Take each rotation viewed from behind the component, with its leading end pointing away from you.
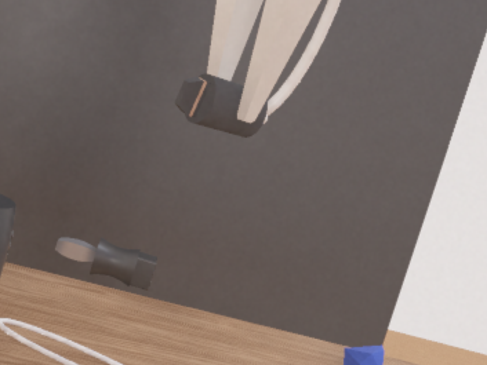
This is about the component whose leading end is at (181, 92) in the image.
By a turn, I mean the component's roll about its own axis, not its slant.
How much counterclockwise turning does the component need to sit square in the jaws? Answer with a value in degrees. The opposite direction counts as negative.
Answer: -10
